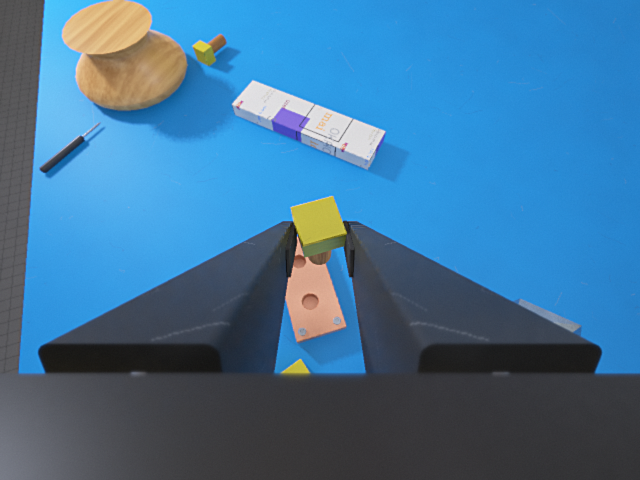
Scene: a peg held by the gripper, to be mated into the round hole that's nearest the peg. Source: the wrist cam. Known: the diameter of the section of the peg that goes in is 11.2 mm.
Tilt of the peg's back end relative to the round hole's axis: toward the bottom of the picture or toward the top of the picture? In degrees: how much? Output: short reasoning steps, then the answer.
Bottom at (319, 253)
30 mm back along its center line: (318, 226)
If it were straight, that would be at (319, 224)
The difference has a component of 2.1 px toward the bottom of the picture
At about 2.35 px/mm, that's 2.1 / 2.35 = 0.9 mm
Its back end leans asin(0.9 / 30) = 2° that way, so its bottom points toward the top of the picture
Answer: Down, 2°
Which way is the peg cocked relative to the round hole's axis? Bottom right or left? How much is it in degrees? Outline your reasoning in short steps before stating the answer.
Bottom at (319, 253)
30 mm back along its center line: (318, 226)
If it were straight, that would be at (319, 224)
The difference has a component of 0.6 px left
At about 2.63 px/mm, that's 0.6 / 2.63 = 0.2 mm
Its back end leans asin(0.2 / 30) = 0° that way
Answer: 0°
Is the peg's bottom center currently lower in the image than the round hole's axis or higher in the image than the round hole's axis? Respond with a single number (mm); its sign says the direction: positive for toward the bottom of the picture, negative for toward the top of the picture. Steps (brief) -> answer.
Bottom at (319, 253), round hole at (310, 301)
Gap along the axis ≈ 87.2 mm
Pushed straight in, it lands at (319, 299)
Its miss has a component of 1.8 px toward the top of the picture
Scale that way ≈ 1.38 px/mm
Offset = 1.8 / 1.38 = 1.3 mm
Answer: -1.3
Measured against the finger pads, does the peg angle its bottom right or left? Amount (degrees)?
0°
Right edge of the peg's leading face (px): (331, 253)
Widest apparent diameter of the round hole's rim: 16 px
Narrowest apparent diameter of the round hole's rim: 16 px
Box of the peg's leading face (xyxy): [307, 242, 331, 264]
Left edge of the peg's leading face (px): (307, 253)
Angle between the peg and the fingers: 44°
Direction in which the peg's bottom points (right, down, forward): [0.01, 0.39, 0.92]
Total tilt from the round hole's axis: 2°
